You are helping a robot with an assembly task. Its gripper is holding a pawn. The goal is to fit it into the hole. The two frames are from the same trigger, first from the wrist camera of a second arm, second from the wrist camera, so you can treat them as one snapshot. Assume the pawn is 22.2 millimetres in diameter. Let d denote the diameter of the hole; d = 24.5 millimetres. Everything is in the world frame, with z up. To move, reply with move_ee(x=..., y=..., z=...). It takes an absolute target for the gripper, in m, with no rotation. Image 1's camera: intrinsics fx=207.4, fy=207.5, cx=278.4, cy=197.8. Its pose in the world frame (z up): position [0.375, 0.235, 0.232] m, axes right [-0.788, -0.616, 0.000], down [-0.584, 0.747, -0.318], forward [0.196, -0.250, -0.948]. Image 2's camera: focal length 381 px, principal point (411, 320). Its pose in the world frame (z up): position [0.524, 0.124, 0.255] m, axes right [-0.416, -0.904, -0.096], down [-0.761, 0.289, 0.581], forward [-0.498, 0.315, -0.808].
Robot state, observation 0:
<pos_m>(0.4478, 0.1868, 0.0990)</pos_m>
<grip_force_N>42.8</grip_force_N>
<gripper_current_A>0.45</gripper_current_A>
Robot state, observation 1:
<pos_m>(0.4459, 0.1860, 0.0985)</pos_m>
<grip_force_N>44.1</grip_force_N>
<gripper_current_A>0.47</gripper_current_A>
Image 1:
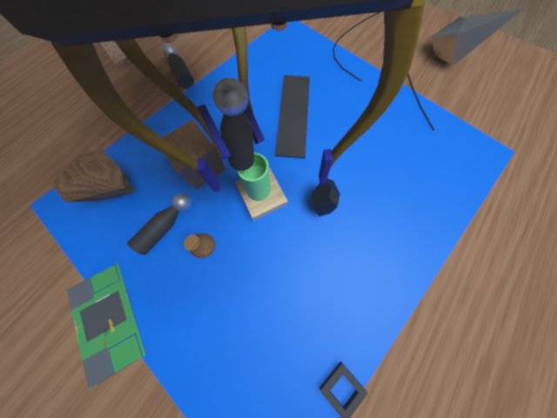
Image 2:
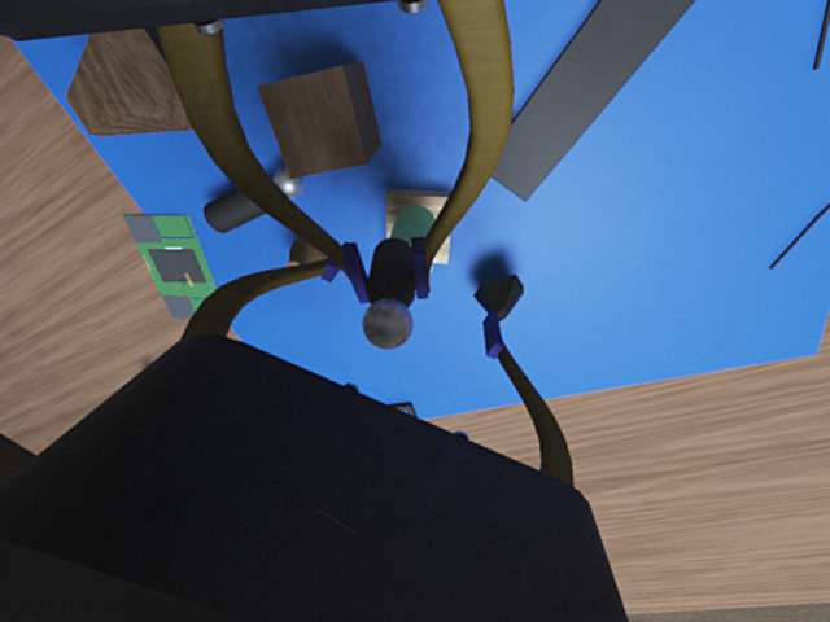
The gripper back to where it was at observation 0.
move_ee(x=0.4478, y=0.1868, z=0.0990)
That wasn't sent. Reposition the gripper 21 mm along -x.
move_ee(x=0.4249, y=0.1860, z=0.0985)
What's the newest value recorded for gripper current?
0.47 A
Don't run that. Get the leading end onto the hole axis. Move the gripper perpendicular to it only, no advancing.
move_ee(x=0.4369, y=0.1832, z=0.0985)
